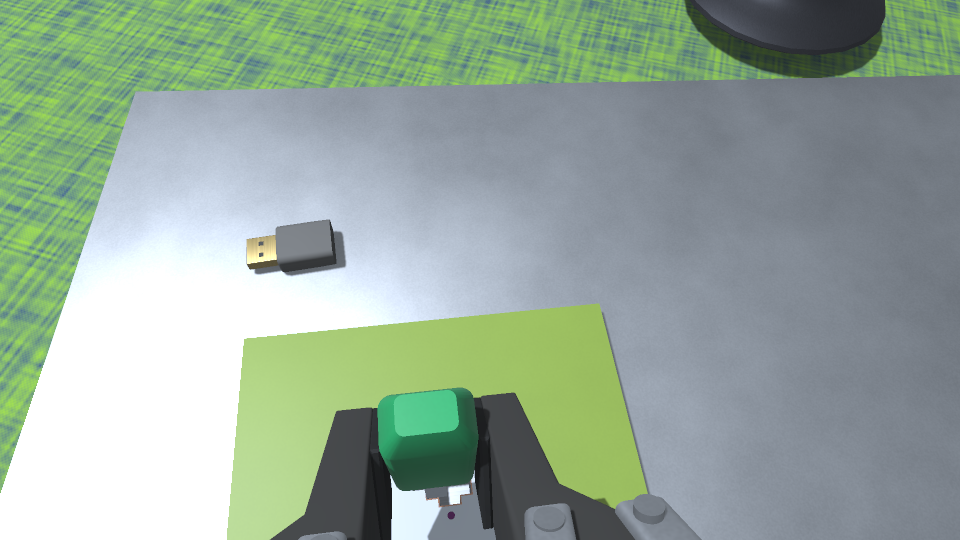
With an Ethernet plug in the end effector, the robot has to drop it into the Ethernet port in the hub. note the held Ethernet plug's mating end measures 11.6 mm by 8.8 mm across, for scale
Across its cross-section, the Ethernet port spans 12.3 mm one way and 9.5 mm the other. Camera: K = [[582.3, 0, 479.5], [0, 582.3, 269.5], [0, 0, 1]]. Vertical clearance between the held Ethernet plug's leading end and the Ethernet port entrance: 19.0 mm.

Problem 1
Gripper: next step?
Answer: Move the Ethernet plug 2.9 mm right and 1.7 mm toward the top of the picture. Then push it straight in.
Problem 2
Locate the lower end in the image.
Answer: (435,474)
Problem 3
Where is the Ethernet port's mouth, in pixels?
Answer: (448,482)
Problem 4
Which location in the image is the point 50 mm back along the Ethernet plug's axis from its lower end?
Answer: (426,415)
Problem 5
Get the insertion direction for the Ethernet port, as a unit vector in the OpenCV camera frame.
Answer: [-0.03, 0.51, 0.86]
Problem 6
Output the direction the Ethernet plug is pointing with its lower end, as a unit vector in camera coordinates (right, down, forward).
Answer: [-0.04, 0.51, 0.86]
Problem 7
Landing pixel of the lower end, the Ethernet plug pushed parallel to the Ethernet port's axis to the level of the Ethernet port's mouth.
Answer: (437,488)
